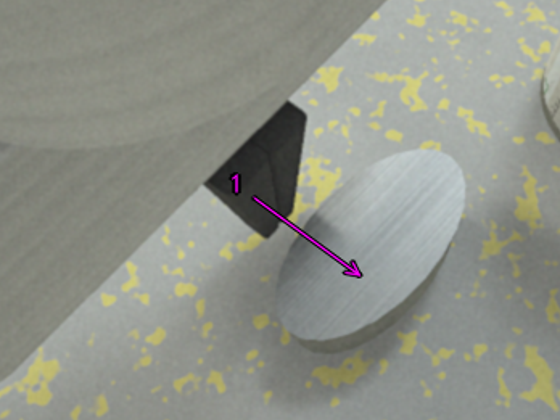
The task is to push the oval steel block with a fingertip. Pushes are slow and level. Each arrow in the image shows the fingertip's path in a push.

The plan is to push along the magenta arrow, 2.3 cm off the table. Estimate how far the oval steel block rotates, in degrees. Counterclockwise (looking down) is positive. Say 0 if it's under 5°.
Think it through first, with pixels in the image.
The push goes from [254, 197] to [359, 274].
In the image, it goes mostly right.
The center of mass is at [374, 252]. Projected to the push's height, it's at [374, 243].
The push's line passes below the center of mass.
Pushing right, below the center of mass, turns it counterclockwise.
Answer: 25
